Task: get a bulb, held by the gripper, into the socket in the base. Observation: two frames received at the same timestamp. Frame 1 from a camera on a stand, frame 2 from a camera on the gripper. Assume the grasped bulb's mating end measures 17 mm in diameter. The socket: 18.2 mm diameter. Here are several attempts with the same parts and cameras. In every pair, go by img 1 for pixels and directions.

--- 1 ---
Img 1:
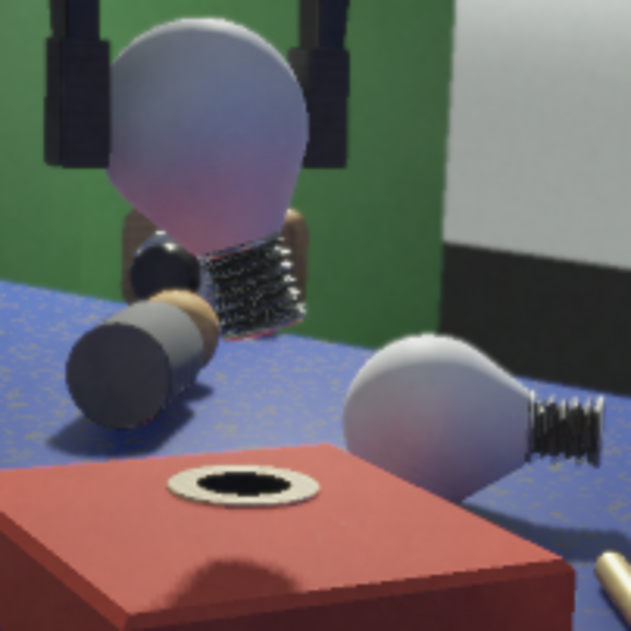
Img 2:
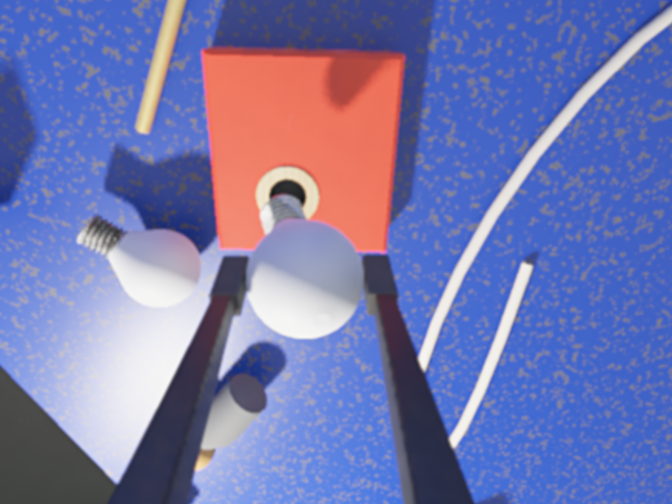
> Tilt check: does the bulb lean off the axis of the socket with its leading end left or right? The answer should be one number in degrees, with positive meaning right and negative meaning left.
19
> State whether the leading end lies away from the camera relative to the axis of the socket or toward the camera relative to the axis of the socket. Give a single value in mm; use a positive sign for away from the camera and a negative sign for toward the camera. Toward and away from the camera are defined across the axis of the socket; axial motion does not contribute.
-5
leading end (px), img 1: (265, 329)
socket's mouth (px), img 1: (244, 483)
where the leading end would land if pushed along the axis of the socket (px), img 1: (258, 490)
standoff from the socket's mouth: 31 mm

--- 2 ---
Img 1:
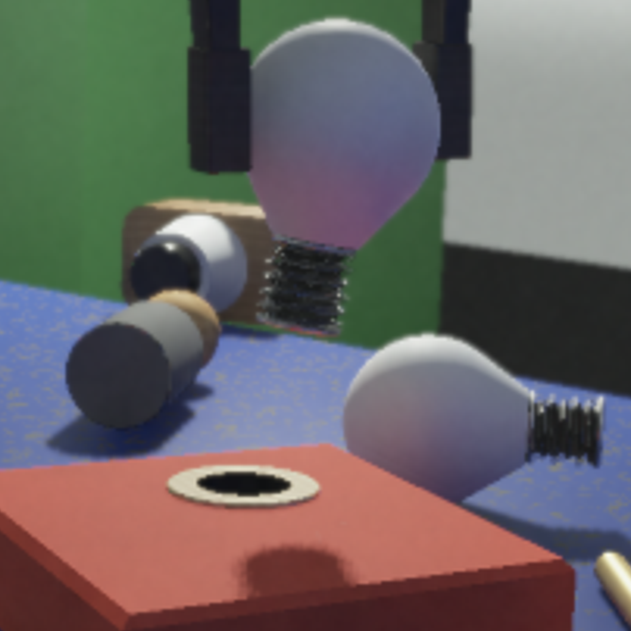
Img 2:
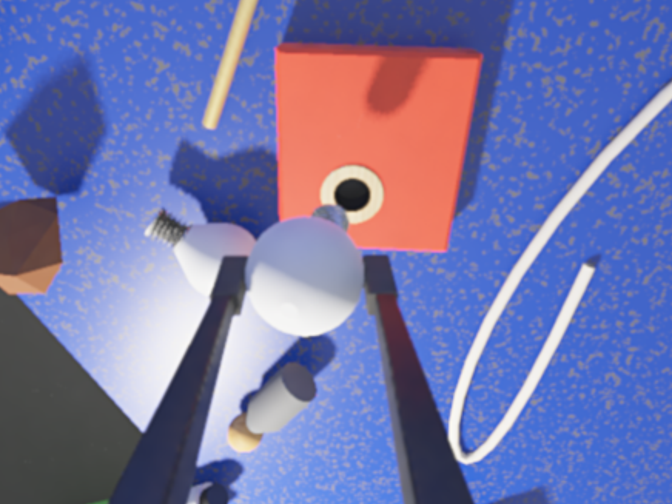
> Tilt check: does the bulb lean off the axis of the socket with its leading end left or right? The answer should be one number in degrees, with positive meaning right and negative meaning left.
-9
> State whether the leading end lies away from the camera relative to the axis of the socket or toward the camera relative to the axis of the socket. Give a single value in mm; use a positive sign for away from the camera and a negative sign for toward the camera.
3
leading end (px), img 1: (297, 328)
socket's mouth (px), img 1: (244, 483)
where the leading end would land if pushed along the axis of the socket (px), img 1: (290, 481)
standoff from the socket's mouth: 30 mm
